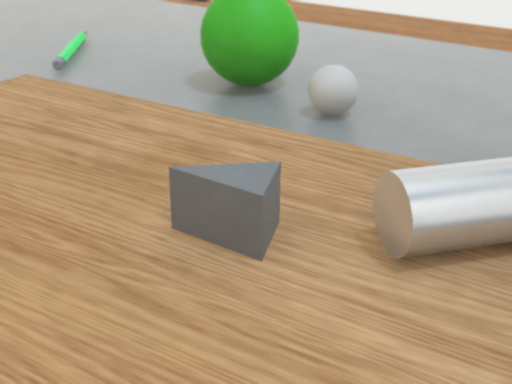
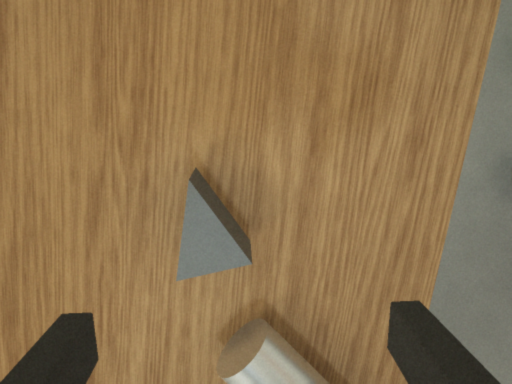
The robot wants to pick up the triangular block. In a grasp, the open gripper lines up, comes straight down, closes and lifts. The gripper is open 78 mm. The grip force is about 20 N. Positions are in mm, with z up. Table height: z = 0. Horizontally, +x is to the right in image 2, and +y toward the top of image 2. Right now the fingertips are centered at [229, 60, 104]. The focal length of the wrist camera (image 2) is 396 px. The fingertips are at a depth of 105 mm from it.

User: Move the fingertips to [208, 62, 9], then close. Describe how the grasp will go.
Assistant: It's held firmly, and lifts cleanly.

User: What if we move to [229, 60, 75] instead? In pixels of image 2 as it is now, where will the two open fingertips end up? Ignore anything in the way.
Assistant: [126, 283] and [356, 276]

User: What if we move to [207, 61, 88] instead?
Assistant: [38, 302] and [298, 293]

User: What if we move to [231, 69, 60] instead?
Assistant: [141, 243] and [351, 237]
